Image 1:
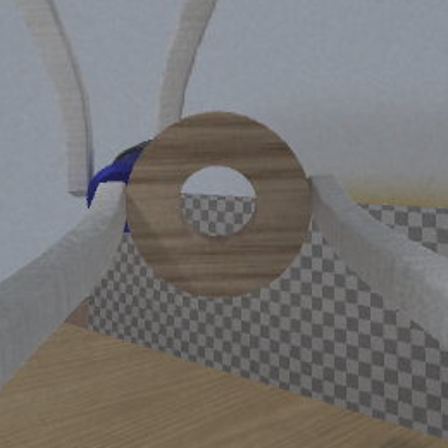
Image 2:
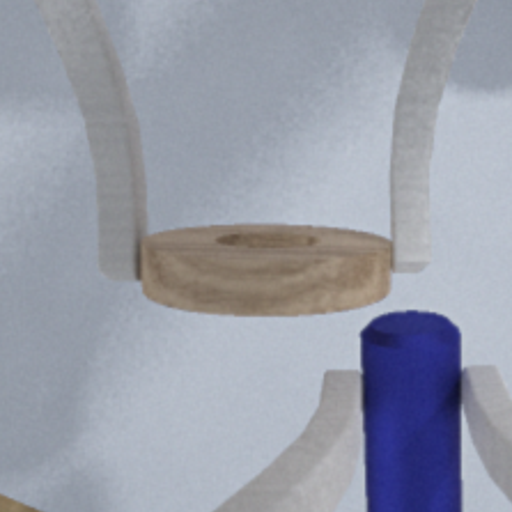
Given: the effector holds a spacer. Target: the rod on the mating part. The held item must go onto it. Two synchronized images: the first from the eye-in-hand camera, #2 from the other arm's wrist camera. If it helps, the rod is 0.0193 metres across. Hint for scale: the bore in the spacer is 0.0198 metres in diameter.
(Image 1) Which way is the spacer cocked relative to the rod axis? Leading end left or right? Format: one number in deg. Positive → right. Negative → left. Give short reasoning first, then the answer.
Leading end at (217, 198)
10 mm back along its center line: (217, 206)
If it were straight, that would be at (219, 203)
The difference has a component of 2.2 px left
At about 4.05 px/mm, that's 2.2 / 4.05 = 0.5 mm
Its tail end leans asin(0.5 / 10) = 3° that way, so its leading end points right
Answer: 3
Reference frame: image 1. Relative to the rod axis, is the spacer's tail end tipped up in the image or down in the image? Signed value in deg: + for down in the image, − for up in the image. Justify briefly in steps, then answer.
Leading end at (217, 198)
10 mm back along its center line: (217, 206)
If it were straight, that would be at (219, 203)
The difference has a component of 2.7 px down in the image
At about 4.09 px/mm, that's 2.7 / 4.09 = 0.7 mm
Its tail end leans asin(0.7 / 10) = 4° that way, so its leading end points up in the image
Answer: 4
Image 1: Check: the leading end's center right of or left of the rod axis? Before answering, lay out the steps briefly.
Leading end at (217, 198), rod at (120, 199)
Gap along the axis ≈ 7.6 mm
Pushed straight on, it lands at (216, 195)
Its miss has a component of 96.4 px right
Scale that way ≈ 3.63 px/mm
Offset = 96.4 / 3.63 = 26.6 mm
Answer: right
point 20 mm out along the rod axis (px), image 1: (110, 209)
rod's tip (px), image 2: (410, 322)
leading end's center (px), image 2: (268, 288)
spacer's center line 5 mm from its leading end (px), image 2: (268, 262)
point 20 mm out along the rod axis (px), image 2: (407, 219)
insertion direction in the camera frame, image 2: [0.03, 0.97, 0.22]
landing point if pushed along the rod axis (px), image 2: (270, 326)
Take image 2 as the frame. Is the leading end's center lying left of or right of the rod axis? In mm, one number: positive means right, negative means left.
-26.5
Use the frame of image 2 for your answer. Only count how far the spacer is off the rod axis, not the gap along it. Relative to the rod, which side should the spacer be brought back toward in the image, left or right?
Right
